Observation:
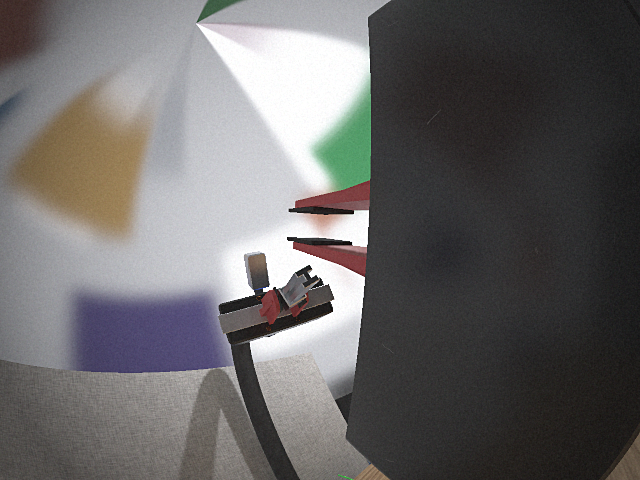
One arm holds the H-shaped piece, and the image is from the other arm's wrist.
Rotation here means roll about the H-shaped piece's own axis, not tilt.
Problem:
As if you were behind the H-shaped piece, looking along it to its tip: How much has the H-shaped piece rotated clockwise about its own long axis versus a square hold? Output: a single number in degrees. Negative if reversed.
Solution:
13.7
